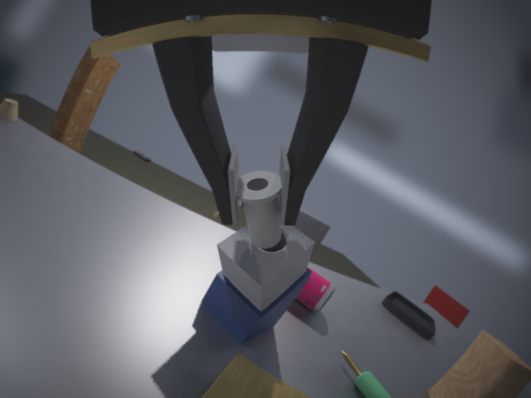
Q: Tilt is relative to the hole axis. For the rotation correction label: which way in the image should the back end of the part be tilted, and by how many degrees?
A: Right, 8°

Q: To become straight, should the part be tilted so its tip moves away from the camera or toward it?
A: It should be tilted so its tip moves away from the camera.

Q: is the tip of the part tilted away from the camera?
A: no

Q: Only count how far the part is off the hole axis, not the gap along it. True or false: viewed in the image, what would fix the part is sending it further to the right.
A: True

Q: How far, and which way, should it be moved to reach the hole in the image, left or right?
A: 2.9 mm right

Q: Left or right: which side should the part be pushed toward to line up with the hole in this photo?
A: right
